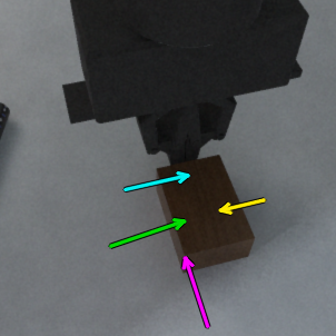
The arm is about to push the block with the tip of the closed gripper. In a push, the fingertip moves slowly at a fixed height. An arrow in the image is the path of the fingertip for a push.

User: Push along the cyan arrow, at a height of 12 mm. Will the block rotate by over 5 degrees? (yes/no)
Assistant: yes
